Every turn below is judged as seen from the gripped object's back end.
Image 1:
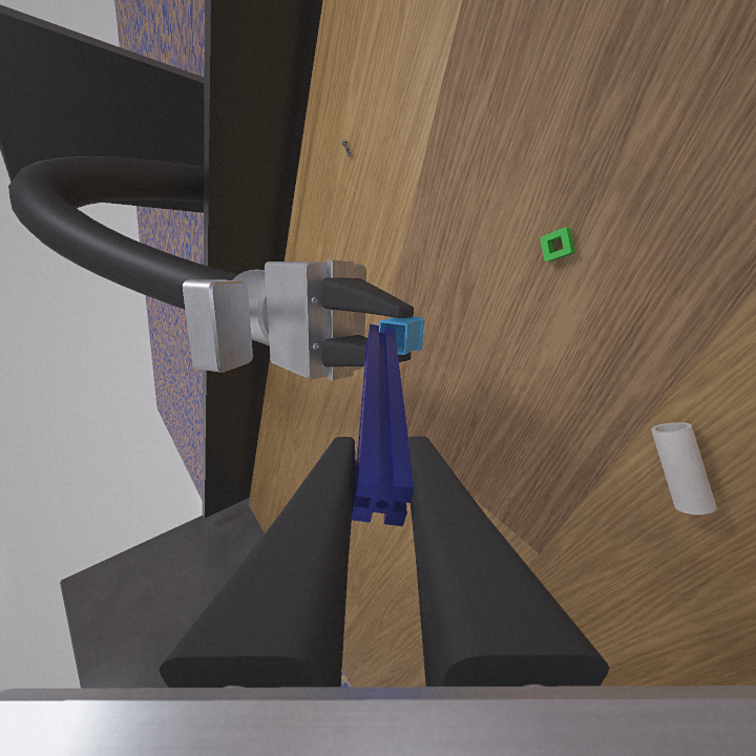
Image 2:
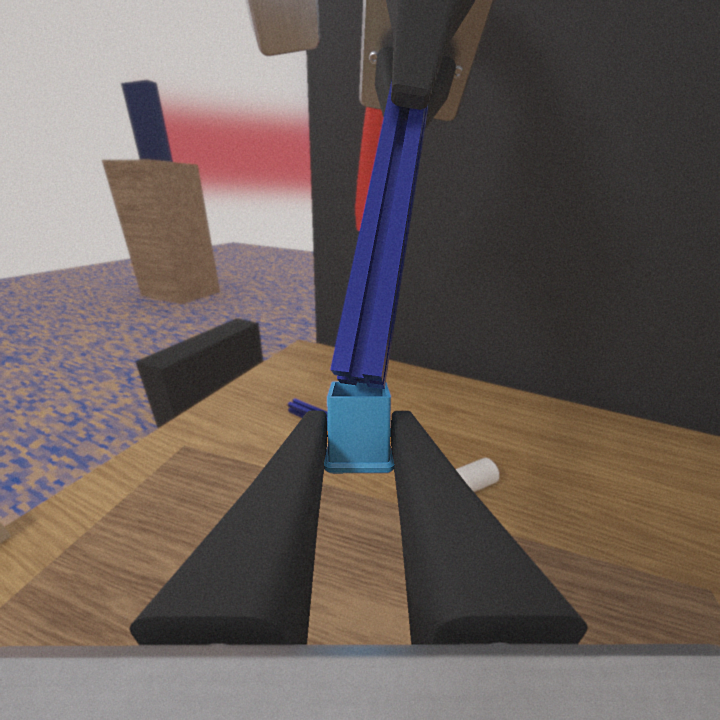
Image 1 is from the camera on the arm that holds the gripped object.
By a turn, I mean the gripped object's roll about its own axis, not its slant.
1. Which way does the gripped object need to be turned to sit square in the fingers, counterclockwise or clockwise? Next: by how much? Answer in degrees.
11 deg counterclockwise
